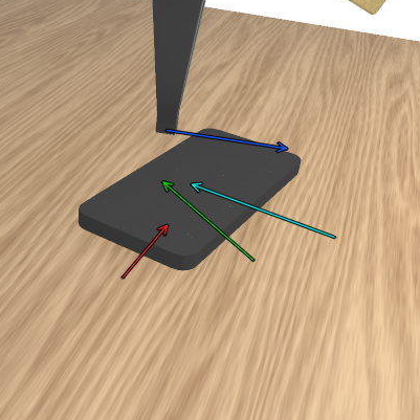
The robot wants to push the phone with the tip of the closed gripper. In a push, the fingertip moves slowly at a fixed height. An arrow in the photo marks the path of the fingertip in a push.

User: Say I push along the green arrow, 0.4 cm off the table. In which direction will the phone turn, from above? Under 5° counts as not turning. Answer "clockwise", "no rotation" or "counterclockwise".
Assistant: clockwise
